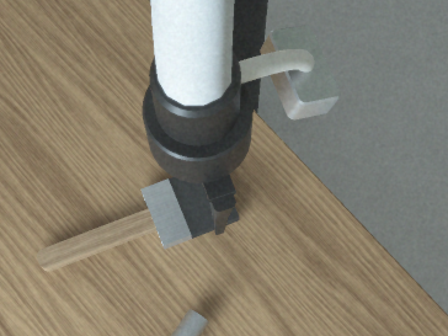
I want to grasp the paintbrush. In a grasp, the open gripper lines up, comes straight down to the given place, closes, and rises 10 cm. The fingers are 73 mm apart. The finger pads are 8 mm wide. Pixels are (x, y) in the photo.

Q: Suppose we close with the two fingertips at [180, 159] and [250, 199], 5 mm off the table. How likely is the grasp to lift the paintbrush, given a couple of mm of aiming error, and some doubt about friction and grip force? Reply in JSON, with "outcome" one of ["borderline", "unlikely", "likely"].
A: {"outcome": "unlikely"}
